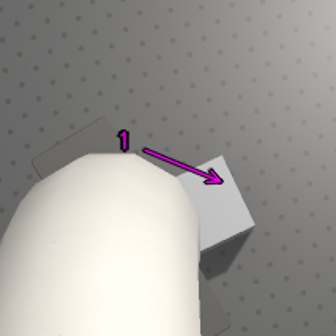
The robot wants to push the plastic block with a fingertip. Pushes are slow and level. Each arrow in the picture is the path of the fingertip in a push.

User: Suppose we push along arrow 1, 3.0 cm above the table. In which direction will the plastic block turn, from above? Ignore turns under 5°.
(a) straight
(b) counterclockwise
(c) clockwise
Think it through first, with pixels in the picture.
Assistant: The push goes from [144, 150] to [220, 181].
In the picture, it goes mostly right.
The center of mass is at [210, 207].
The push's line passes above the center of mass.
Pushing right, above the center of mass, turns it clockwise.
Answer: c
